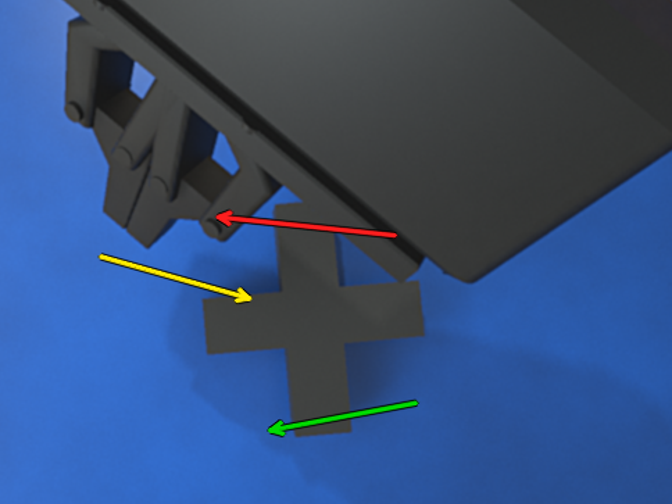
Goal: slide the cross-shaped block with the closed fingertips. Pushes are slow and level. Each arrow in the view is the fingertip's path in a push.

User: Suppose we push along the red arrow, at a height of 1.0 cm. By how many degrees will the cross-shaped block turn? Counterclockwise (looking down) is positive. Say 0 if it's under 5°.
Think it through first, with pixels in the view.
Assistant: The push goes from (394, 235) to (218, 217).
In the view, it goes mostly left.
The center of mass is at (310, 316).
The push's line passes above the center of mass.
Pushing left, above the center of mass, turns it counterclockwise.
Answer: 43
